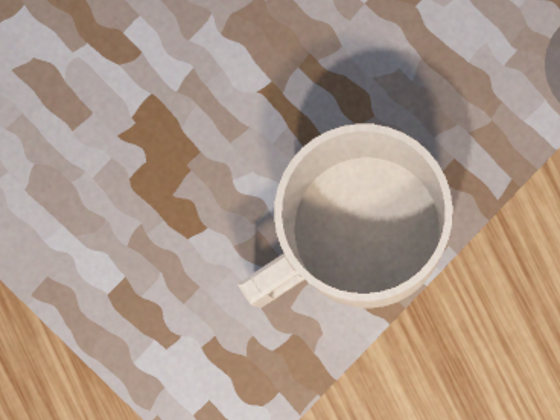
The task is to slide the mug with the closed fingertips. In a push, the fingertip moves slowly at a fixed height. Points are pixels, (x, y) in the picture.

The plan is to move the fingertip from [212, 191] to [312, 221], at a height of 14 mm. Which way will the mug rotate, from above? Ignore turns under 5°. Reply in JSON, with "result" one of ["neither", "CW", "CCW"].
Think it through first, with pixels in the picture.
In the picture, it goes mostly right.
The center of mass is at [356, 229].
The push's line passes through the center of mass.
Pushing right, through the center of mass, slides it with almost no turn.
Answer: {"result": "neither"}
